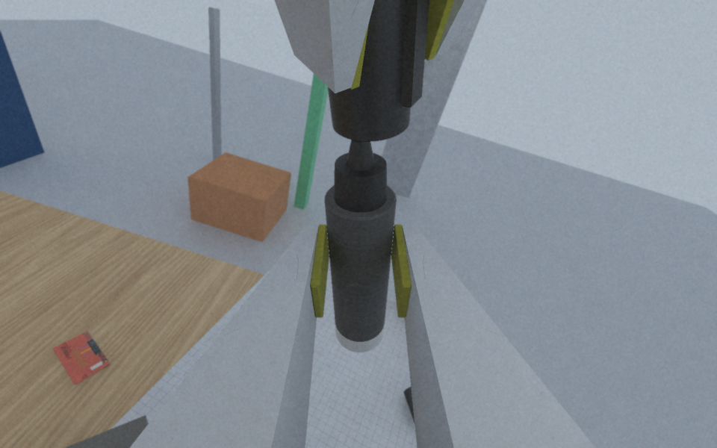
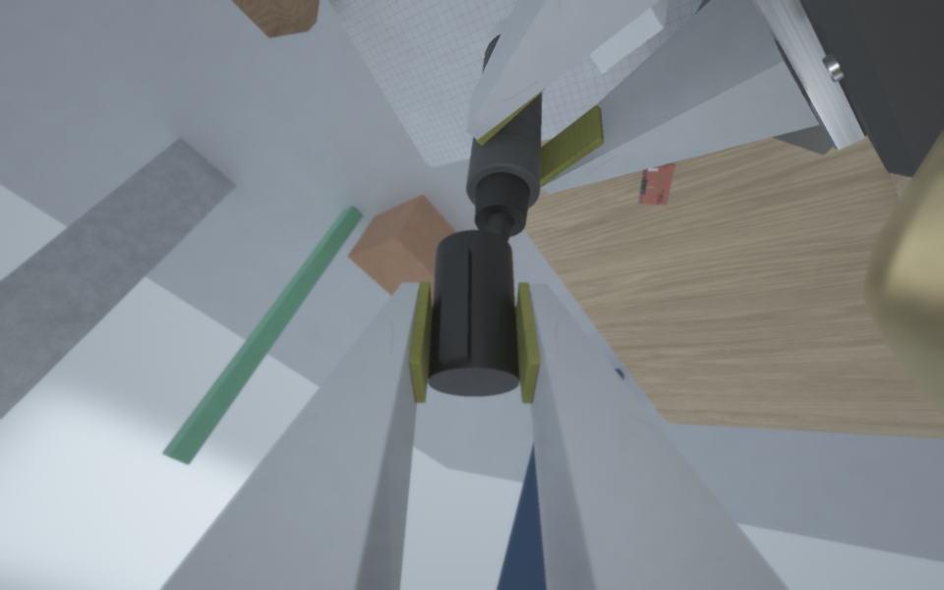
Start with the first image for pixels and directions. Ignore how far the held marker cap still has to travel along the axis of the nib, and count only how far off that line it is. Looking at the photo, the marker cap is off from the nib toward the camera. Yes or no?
No
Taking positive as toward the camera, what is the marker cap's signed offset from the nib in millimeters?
-7 mm
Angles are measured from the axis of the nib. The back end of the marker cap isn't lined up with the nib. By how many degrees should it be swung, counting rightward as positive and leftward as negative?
+3°
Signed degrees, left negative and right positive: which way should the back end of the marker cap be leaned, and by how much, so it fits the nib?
+3°
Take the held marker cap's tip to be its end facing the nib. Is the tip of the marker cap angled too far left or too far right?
Too far right
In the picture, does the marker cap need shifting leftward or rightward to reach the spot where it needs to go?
It needs shifting leftward.
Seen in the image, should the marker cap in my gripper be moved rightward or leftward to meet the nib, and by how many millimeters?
Leftward, 3 mm
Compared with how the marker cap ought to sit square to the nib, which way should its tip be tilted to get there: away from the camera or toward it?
Toward it
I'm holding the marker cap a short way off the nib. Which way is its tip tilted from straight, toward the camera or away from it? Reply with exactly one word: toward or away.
away
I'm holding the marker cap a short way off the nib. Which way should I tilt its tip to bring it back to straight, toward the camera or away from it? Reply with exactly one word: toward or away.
toward
